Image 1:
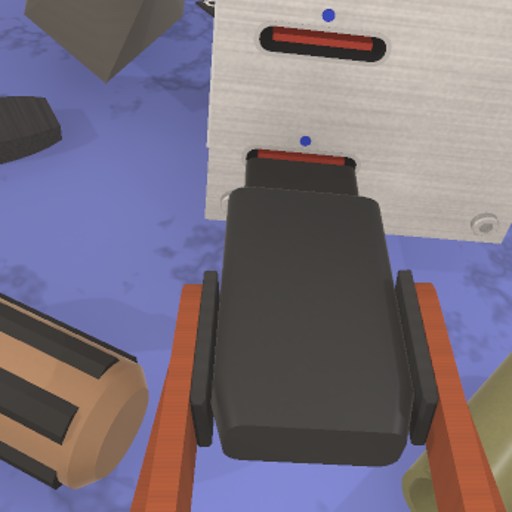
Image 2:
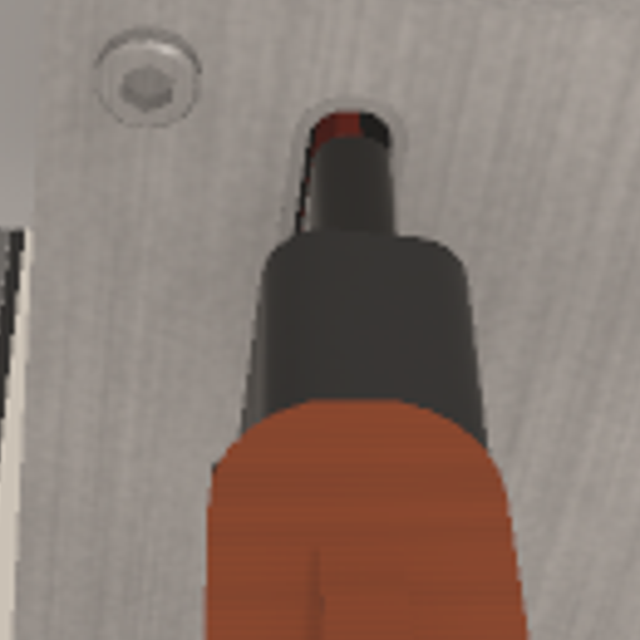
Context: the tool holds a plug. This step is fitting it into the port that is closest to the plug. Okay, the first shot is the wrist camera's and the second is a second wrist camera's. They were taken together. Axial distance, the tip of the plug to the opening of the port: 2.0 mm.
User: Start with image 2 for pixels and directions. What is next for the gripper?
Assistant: It's lined up and straight, so push it straight in.
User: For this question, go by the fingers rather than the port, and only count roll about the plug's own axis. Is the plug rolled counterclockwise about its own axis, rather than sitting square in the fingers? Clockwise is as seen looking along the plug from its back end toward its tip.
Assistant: No
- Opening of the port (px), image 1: (301, 162)
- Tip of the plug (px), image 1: (300, 169)
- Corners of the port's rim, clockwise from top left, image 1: (247, 147), (357, 157), (353, 176), (245, 166)
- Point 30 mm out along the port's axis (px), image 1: (307, 290)
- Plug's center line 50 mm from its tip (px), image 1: (313, 435)
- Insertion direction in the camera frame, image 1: [-0.01, -0.64, 0.76]
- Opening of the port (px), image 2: (330, 261)
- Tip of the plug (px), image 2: (331, 281)
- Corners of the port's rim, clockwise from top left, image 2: (312, 107), (398, 114), (346, 398), (269, 392)
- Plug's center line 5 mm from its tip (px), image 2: (334, 342)
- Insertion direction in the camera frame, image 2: [-0.01, -0.64, 0.77]
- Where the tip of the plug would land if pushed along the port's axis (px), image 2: (330, 258)
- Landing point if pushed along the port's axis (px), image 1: (300, 162)
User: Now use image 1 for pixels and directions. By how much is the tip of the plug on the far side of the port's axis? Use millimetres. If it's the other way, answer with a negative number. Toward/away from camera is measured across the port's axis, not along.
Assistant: 0.0
